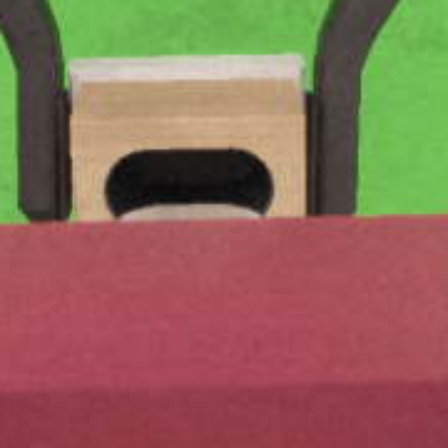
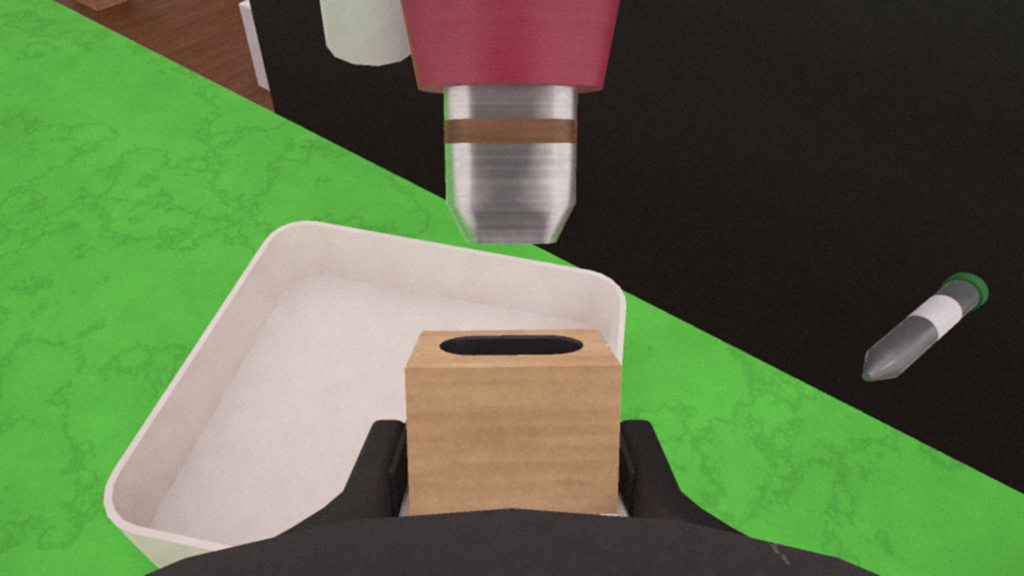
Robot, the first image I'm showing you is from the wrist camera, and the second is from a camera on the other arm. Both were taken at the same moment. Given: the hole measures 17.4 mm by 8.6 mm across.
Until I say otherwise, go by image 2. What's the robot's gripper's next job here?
It's lined up and straight, so push it straight in.
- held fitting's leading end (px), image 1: (189, 227)
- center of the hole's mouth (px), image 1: (189, 190)
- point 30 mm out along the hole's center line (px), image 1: (191, 286)
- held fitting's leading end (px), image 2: (511, 241)
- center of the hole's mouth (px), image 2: (511, 344)
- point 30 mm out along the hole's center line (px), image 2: (510, 96)
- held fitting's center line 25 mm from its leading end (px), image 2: (510, 24)
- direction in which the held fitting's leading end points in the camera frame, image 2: [0.00, 0.98, 0.18]
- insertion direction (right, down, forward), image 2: [0.00, 0.98, 0.18]
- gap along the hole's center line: 13.0 mm
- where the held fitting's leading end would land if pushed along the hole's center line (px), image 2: (511, 344)
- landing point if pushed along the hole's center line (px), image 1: (189, 190)
